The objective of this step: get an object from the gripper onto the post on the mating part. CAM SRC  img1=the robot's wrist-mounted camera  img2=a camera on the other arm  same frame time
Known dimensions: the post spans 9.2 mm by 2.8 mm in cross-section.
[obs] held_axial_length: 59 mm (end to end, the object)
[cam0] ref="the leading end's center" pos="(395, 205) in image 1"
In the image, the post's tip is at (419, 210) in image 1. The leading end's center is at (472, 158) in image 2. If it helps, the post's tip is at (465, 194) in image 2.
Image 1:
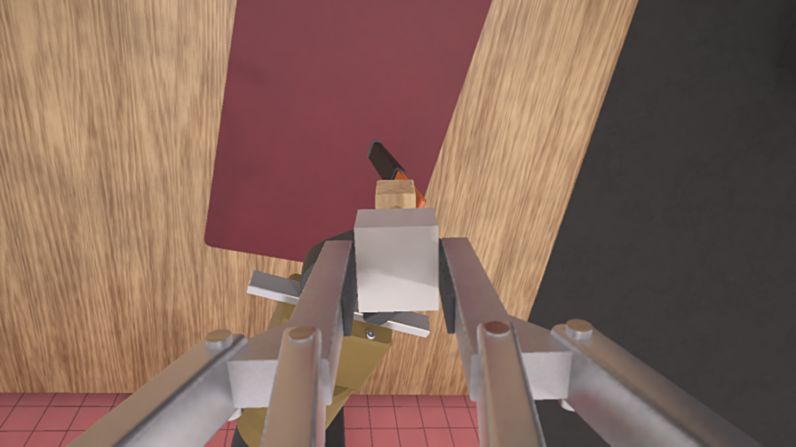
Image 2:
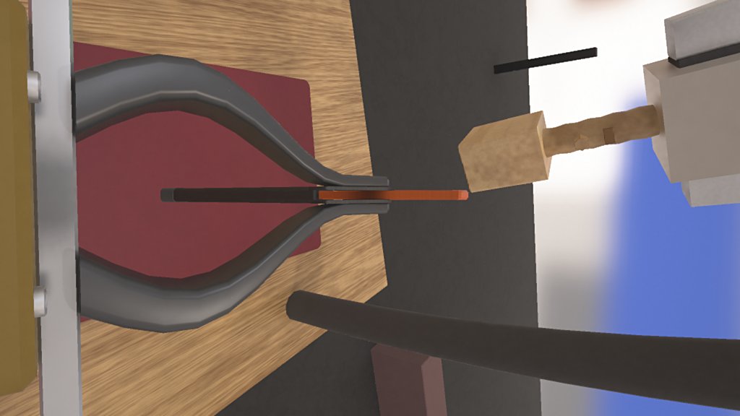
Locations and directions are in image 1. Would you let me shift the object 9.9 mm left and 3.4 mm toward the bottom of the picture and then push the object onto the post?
No. That move goes the wrong way. Swing the object's rear end 10 degrees right, pivoting on its leading end. Turn it 23 degrees clockwise, as seen from its rear end. Shift the object 9.9 mm right and 3.4 mm toward the bottom of the picture. Then slide it straight on.

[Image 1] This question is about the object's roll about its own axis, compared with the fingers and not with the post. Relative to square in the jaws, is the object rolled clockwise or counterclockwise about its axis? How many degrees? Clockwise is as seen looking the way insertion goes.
0 degrees
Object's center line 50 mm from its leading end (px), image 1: (397, 257)
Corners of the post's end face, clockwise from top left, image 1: (421, 199), (426, 201), (418, 220), (413, 219)
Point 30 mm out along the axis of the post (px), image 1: (439, 237)
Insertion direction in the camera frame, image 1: [-0.18, -0.32, 0.93]
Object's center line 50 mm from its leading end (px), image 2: (691, 111)
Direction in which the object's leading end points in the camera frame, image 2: [-0.85, 0.14, 0.52]
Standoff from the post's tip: 2.1 mm
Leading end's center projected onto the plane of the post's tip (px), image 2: (464, 158)
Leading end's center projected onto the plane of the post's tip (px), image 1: (394, 203)

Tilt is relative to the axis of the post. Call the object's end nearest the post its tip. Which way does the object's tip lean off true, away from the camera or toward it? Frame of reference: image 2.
Away
